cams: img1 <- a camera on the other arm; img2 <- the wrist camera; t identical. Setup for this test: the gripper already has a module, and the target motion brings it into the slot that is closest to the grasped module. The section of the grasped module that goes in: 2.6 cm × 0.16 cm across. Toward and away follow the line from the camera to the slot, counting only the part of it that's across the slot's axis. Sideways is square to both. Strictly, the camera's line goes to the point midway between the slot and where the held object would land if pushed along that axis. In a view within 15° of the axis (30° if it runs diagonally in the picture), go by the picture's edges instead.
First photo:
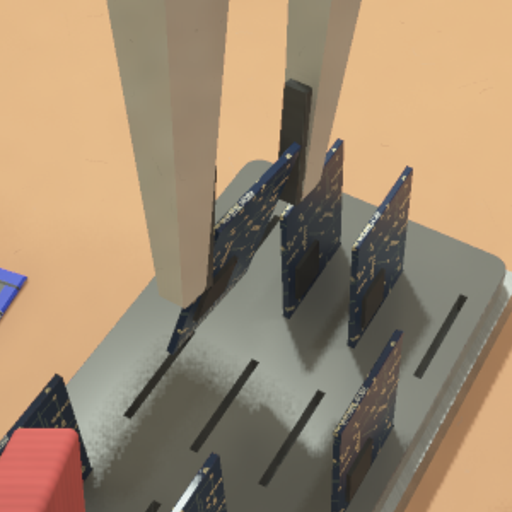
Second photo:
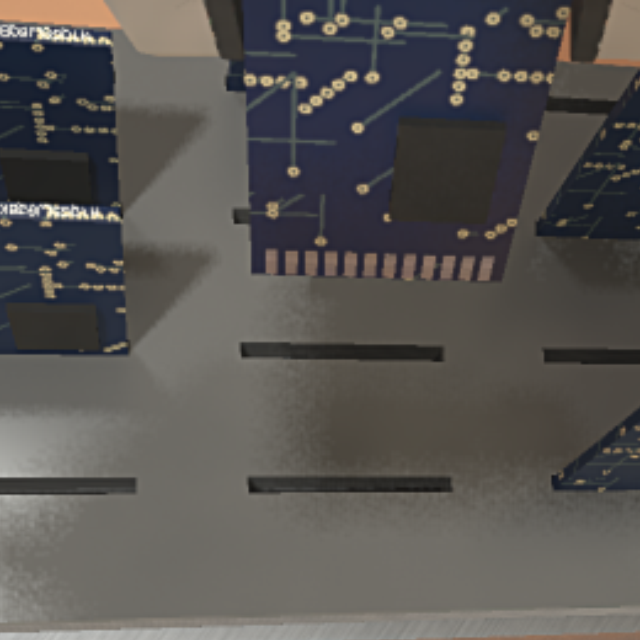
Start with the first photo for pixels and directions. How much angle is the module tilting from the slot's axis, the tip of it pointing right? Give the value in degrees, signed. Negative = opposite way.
-15

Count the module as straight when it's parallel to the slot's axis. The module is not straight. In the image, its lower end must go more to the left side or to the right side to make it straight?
right

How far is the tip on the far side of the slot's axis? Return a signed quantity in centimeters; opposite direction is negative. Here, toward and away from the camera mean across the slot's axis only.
0.29

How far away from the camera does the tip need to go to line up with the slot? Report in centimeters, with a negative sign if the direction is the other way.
-0.29

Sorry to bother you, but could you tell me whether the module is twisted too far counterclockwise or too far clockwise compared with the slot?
Clockwise

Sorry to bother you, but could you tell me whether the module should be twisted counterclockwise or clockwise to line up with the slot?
Counterclockwise

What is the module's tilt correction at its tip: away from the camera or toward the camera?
The tip needs 6° toward the camera.

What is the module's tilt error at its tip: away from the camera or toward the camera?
The tip is off by 6° away from the camera.
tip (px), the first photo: (207, 310)
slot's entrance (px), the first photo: (225, 404)
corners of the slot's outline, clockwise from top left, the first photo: (251, 358), (259, 362), (197, 453), (188, 448)
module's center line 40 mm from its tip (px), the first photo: (254, 194)
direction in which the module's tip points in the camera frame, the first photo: [-0.31, 0.55, 0.77]
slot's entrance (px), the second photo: (344, 351)
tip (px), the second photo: (377, 273)
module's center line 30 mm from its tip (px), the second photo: (404, 32)
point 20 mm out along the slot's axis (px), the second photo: (370, 291)
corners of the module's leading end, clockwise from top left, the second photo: (251, 262), (500, 270), (501, 283), (251, 275)
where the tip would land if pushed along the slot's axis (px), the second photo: (334, 374)
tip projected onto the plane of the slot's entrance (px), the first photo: (217, 393)

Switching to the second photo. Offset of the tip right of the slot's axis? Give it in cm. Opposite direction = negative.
0.00
